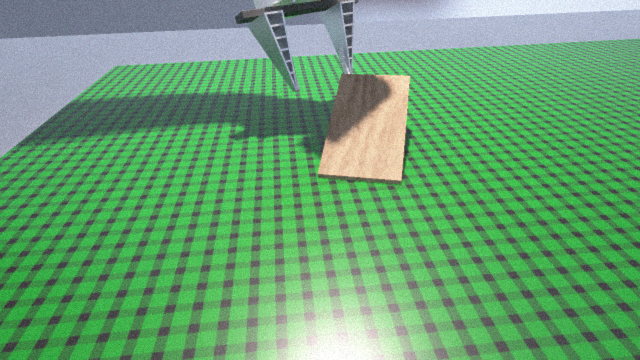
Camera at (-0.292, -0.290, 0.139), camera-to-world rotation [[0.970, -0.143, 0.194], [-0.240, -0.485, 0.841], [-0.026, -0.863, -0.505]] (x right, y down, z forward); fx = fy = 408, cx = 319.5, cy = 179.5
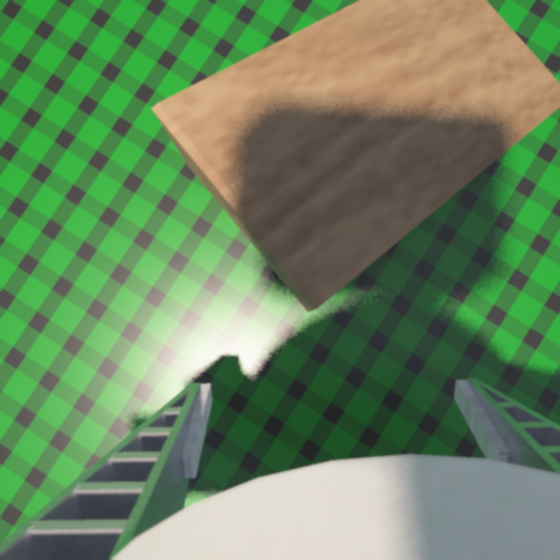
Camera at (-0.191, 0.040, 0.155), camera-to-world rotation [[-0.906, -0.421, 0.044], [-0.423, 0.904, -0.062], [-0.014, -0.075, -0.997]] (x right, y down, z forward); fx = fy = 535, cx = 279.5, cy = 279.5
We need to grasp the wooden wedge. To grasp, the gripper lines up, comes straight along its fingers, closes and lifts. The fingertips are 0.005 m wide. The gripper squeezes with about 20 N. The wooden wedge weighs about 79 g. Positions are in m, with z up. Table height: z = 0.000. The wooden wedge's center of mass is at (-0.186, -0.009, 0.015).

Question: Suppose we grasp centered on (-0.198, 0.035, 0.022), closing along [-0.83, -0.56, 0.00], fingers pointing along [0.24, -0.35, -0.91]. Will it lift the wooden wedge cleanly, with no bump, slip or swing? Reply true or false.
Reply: false
